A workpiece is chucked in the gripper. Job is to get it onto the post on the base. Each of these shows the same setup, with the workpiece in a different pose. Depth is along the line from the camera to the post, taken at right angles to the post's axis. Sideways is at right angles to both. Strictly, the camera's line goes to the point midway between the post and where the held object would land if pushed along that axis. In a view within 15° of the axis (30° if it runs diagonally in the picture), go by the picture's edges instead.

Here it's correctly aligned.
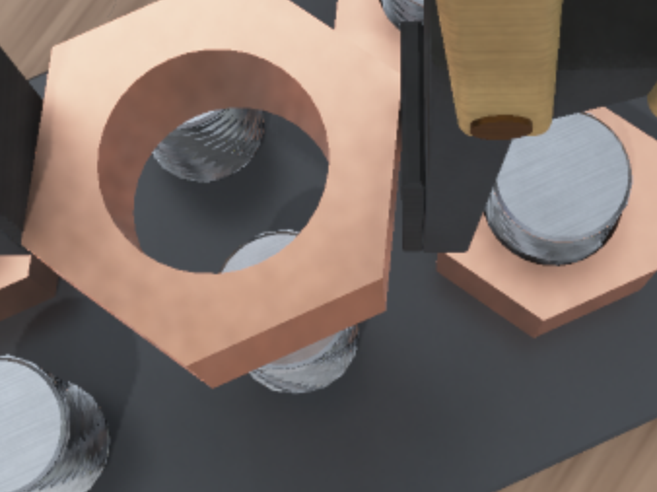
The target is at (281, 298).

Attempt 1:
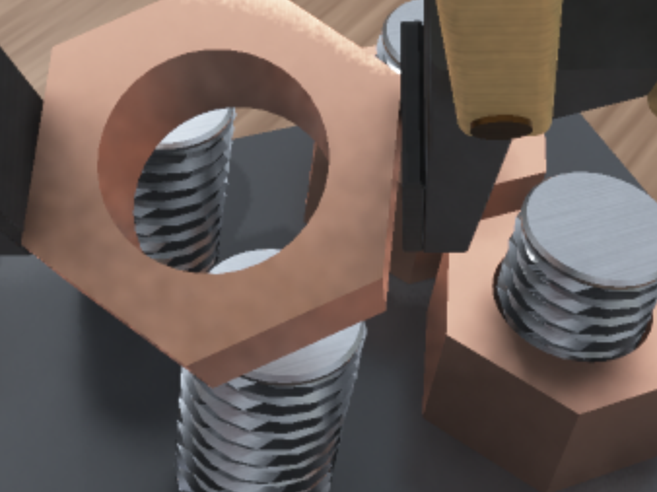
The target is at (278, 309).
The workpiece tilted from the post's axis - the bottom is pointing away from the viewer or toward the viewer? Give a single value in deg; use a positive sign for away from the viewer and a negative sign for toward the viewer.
33

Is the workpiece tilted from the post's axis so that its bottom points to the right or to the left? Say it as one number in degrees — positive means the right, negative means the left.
8

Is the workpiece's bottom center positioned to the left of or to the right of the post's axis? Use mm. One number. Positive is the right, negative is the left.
-7.1
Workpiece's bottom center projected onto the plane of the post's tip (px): (224, 304)

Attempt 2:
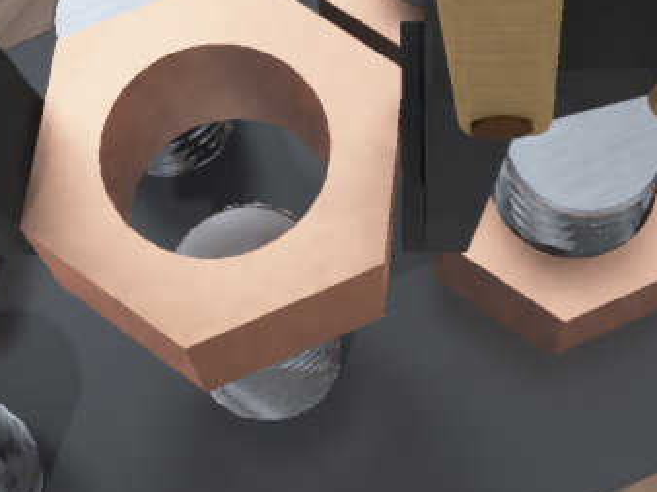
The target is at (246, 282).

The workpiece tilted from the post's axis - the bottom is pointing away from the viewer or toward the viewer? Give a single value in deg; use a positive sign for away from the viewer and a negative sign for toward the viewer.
0

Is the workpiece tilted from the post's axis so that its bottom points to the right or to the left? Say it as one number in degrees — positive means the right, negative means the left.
-1

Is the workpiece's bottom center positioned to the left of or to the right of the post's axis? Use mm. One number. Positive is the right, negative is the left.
1.4

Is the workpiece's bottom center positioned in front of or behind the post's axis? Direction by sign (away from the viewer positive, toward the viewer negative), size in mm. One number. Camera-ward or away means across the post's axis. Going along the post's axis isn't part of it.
1.3
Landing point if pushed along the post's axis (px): (252, 270)

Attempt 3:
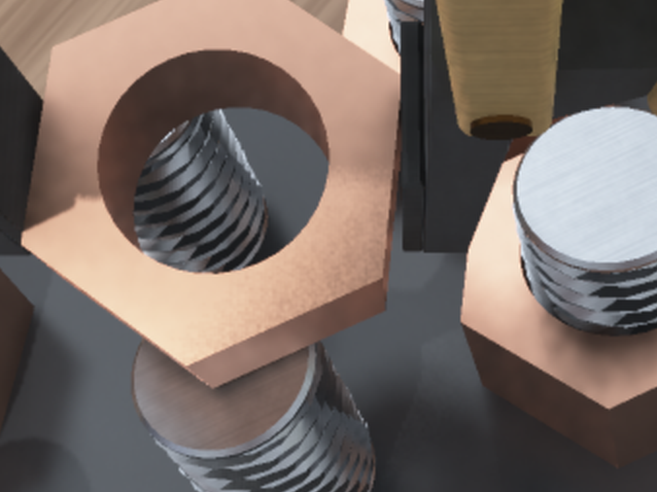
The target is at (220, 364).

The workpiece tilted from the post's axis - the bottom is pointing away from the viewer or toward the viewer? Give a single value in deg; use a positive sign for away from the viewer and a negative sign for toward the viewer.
20

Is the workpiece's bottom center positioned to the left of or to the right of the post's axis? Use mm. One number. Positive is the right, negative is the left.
11.6

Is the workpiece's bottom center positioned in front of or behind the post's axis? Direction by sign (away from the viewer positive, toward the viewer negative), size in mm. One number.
13.4
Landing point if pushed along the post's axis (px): (252, 235)

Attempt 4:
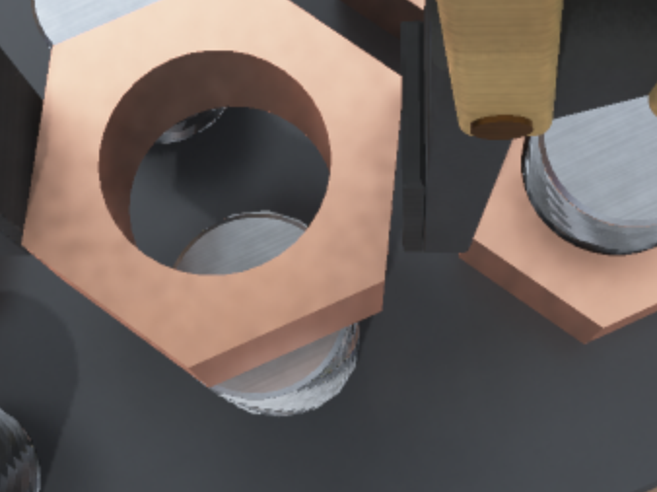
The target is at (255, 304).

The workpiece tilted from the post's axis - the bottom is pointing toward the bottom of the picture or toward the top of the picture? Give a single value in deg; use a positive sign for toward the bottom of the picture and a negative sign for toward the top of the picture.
2

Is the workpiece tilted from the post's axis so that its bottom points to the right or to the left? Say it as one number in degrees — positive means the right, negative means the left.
-2

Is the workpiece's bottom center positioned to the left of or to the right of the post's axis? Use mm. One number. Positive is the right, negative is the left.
-2.4

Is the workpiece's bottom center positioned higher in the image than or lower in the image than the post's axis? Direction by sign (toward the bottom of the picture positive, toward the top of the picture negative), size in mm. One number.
-11.4
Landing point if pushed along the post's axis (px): (236, 213)
